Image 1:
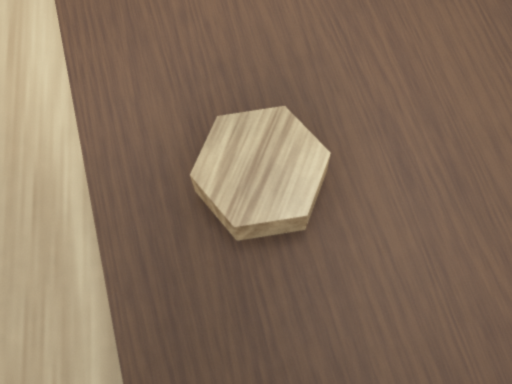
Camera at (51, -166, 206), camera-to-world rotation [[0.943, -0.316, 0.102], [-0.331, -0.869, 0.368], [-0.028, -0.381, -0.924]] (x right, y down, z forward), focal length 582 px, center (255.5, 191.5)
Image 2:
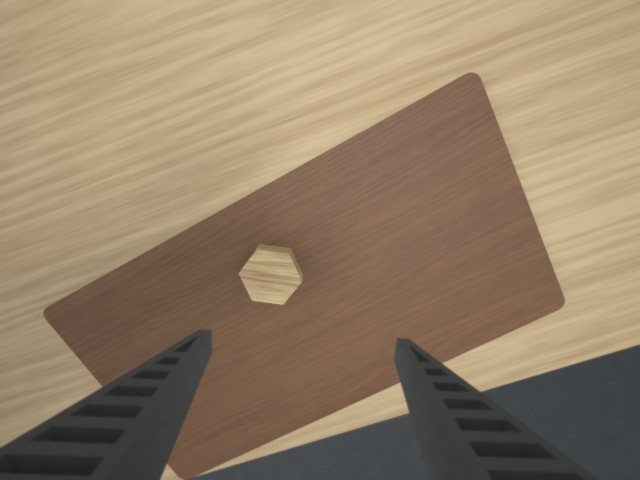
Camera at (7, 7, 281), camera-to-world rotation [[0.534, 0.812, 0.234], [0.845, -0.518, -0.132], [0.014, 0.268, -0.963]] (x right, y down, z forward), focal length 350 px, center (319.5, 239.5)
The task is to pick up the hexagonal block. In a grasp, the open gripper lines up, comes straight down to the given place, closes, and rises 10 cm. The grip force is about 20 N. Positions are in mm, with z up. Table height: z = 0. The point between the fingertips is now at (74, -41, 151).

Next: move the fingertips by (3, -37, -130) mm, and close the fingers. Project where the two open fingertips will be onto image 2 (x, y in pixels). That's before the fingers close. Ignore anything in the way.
(223, 276) and (320, 281)

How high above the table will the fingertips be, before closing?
22 mm

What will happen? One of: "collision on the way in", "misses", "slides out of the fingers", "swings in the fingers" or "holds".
misses
